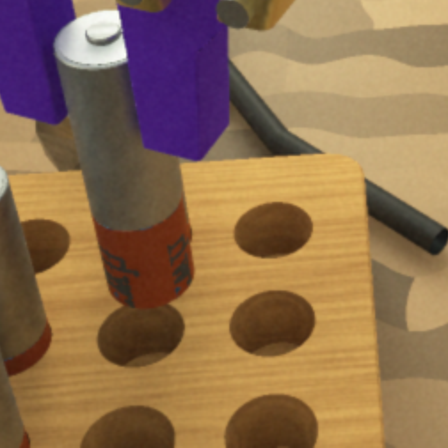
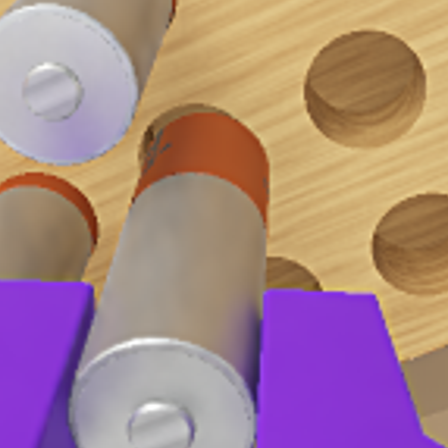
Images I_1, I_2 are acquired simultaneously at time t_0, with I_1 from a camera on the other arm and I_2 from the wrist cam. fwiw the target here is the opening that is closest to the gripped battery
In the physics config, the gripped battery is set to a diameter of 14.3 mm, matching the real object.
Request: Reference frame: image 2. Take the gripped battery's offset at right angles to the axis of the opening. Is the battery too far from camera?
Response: No
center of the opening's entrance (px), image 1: [141, 332]
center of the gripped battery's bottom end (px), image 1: [151, 277]
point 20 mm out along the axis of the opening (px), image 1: [123, 250]
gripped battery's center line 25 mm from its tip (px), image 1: [129, 166]
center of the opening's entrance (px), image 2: [197, 161]
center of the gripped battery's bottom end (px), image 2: [207, 171]
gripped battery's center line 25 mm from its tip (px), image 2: [189, 271]
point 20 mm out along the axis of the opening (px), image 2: [183, 228]
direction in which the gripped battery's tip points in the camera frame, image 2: [0.01, -0.50, 0.87]
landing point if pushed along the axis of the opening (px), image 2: [213, 137]
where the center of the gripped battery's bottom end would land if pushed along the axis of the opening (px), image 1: [160, 322]
